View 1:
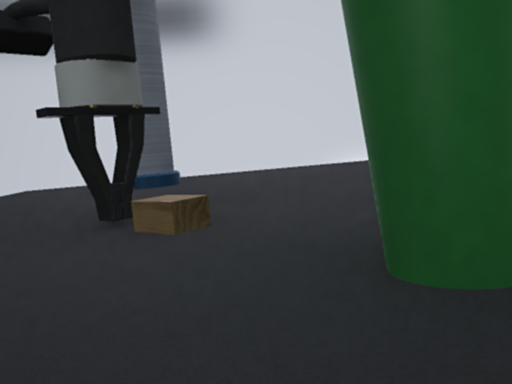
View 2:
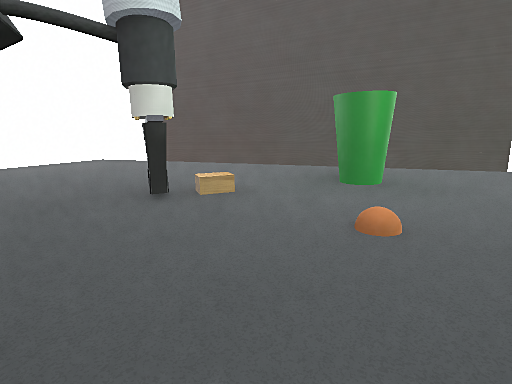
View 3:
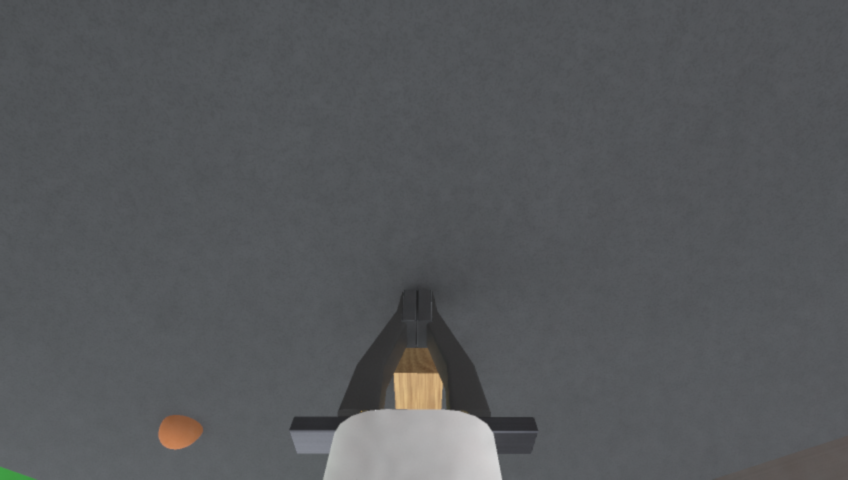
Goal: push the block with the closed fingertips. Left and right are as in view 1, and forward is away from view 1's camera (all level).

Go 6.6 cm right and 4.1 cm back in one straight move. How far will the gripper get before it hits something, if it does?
About 3.4 cm
